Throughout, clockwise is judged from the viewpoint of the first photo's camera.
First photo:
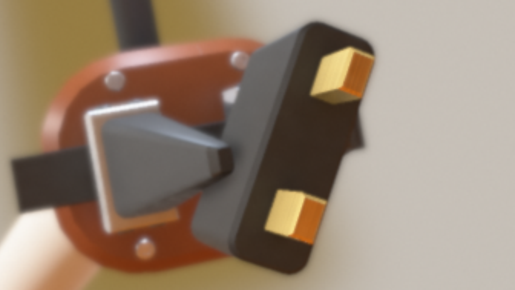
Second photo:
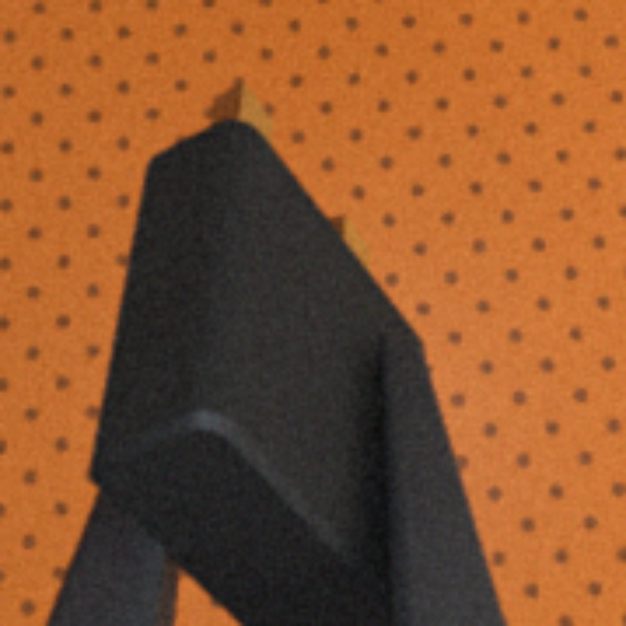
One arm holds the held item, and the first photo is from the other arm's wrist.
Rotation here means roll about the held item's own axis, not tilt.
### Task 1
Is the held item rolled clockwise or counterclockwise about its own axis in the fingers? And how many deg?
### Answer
clockwise, 30 degrees

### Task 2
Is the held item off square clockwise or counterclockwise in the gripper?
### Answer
clockwise

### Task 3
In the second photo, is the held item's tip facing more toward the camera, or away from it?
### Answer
away
